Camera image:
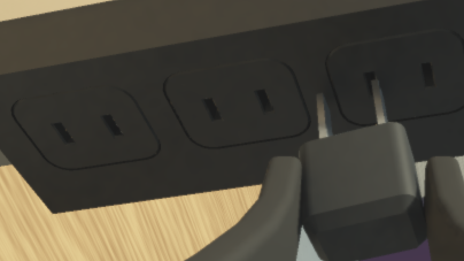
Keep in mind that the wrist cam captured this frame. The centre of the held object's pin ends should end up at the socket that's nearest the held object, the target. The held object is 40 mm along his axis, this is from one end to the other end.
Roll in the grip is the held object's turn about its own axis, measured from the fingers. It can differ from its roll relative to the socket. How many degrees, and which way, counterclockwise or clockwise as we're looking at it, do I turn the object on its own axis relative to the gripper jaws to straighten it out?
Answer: 14 degrees clockwise
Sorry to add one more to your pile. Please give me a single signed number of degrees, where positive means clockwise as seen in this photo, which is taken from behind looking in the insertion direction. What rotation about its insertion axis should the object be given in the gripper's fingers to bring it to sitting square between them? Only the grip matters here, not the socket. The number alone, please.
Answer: 14
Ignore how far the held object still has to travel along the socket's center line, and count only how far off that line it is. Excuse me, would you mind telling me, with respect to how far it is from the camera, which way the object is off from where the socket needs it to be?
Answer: Too far from the camera
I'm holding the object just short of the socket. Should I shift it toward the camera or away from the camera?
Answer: I should shift it toward the camera.
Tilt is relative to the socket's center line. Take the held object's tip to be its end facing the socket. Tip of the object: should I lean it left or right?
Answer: Right.
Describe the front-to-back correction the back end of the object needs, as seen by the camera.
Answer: Leaning toward the camera
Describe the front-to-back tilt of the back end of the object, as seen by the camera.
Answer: Leaning away from the camera
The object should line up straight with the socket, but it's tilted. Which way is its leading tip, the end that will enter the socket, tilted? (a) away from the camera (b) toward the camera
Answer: b
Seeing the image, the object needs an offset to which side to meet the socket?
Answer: The right
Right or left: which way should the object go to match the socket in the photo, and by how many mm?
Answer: Right, 11 mm
